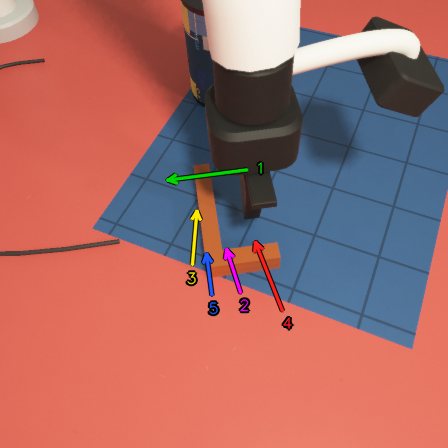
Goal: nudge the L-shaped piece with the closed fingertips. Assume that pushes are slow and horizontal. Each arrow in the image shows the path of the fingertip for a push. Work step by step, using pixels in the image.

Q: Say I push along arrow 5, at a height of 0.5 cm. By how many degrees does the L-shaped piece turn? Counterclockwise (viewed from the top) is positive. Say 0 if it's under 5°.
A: Center of mass: (220, 229)
Path: (211, 294) to (206, 254)
Looking along the push, its line passes 1.4 cm left of the center of mass.
Pushing on the left turns it clockwise.
Answer: -6
